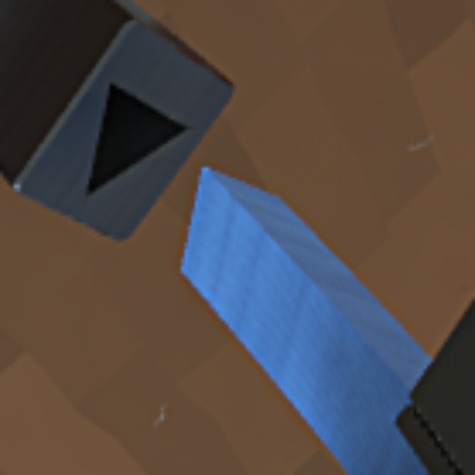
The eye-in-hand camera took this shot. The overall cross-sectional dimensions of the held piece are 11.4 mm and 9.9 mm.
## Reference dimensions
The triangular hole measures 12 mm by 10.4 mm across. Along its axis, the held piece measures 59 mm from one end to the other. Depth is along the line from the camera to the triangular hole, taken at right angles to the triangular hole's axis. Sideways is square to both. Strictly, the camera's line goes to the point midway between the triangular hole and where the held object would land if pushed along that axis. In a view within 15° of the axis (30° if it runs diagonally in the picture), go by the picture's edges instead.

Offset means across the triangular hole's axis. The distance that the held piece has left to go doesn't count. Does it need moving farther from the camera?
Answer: No.
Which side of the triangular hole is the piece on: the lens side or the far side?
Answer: the far side
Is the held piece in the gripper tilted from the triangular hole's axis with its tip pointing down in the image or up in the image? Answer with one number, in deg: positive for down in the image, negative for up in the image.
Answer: -2
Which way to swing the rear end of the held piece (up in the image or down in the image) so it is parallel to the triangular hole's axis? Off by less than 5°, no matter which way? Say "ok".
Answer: ok
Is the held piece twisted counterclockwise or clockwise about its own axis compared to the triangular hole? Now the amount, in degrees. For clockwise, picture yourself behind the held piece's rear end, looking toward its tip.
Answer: 6° counterclockwise
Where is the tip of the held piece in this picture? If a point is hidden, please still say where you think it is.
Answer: (219, 209)
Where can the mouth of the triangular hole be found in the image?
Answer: (130, 138)
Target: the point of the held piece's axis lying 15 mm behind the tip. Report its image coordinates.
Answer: (315, 314)
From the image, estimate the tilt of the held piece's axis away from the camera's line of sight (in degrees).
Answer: 52
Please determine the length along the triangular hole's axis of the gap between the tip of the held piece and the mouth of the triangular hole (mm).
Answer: 9.1
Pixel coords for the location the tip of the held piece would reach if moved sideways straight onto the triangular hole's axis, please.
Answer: (185, 192)
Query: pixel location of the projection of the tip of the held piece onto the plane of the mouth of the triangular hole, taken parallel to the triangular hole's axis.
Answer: (164, 156)
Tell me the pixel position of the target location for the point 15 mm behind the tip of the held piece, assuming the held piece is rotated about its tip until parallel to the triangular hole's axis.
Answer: (319, 310)
